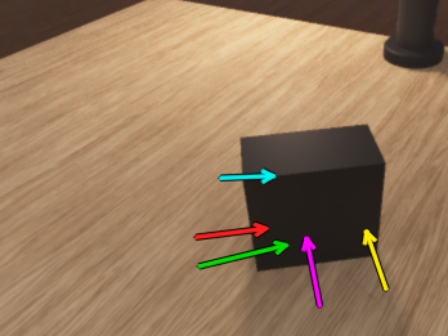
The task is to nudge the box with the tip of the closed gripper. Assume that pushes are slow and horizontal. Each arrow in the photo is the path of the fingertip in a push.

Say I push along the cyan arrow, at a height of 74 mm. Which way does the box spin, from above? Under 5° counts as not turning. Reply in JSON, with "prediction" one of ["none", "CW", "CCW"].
{"prediction": "none"}
